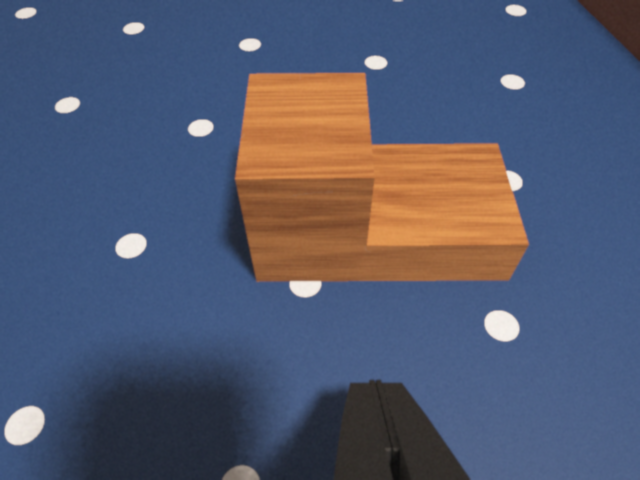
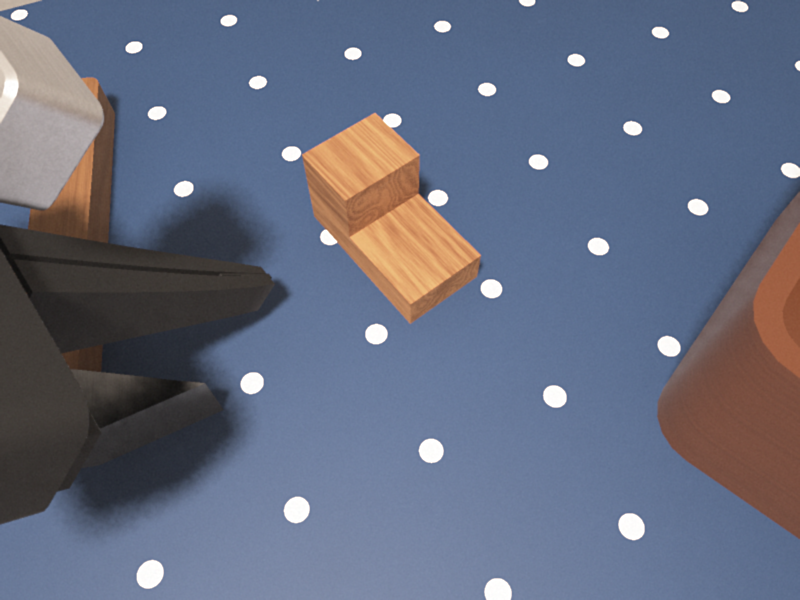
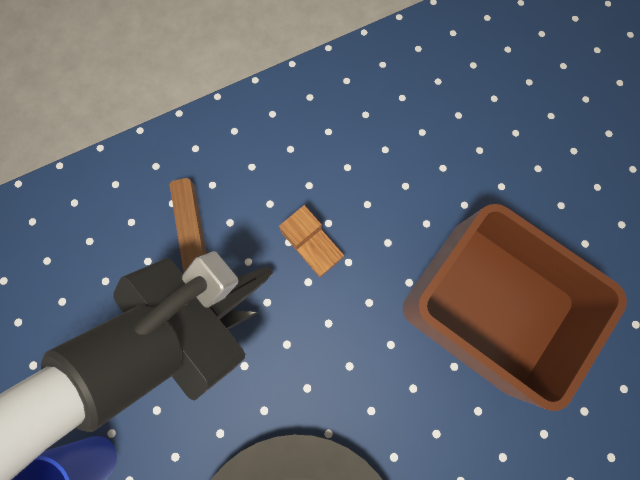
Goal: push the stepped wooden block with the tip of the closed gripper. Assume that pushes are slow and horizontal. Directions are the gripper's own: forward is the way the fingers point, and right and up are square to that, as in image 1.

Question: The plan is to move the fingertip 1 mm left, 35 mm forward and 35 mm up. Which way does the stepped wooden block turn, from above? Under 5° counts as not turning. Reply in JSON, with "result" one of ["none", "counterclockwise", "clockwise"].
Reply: {"result": "none"}

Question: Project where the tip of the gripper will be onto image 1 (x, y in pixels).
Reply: [358, 219]

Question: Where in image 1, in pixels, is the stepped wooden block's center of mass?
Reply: [354, 192]

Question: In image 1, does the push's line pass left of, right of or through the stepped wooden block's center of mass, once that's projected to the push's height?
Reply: Through it
